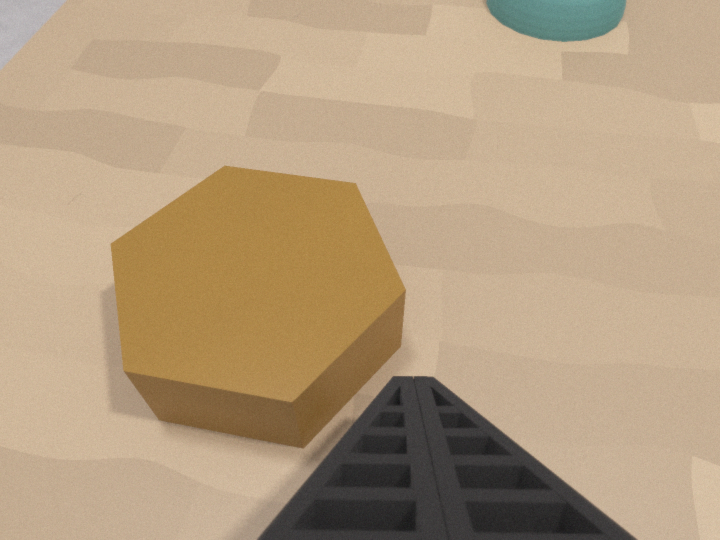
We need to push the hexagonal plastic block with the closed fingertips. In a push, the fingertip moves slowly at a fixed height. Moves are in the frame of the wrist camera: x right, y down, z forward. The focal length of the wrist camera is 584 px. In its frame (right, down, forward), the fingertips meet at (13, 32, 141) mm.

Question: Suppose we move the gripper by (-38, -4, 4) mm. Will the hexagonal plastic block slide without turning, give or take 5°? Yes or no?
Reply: No
